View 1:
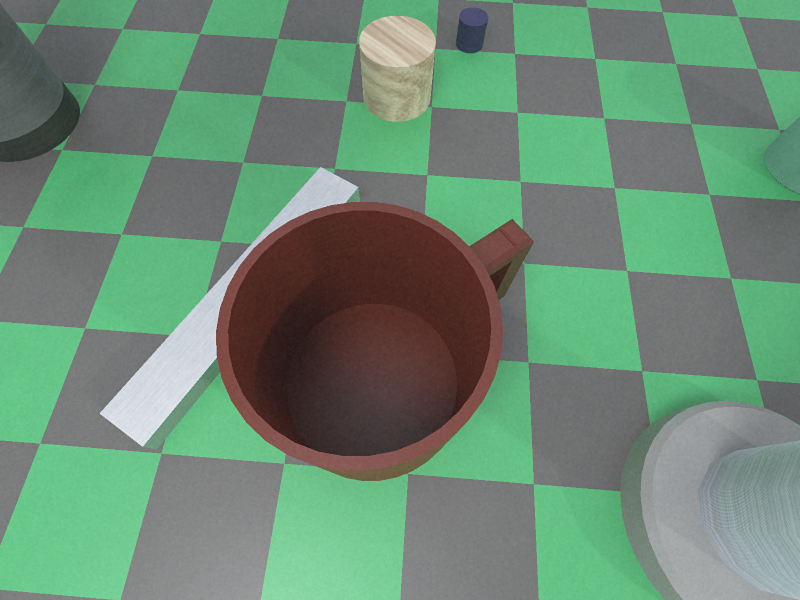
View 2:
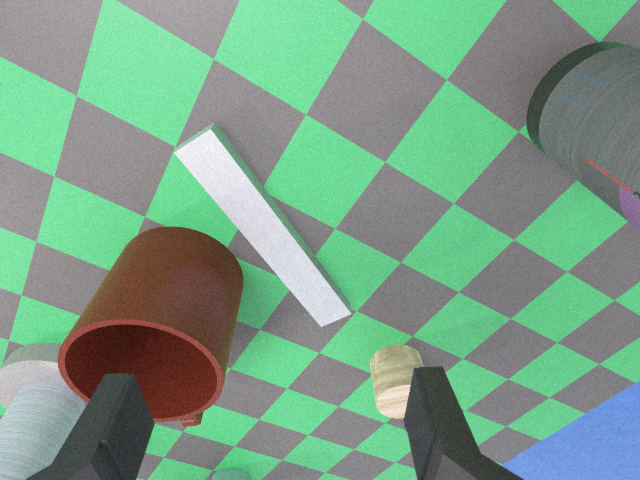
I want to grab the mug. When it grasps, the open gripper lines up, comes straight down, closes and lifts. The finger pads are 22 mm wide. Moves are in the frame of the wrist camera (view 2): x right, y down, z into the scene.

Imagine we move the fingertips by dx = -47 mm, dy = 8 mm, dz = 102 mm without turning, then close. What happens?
It's held firmly, and lifts cleanly.
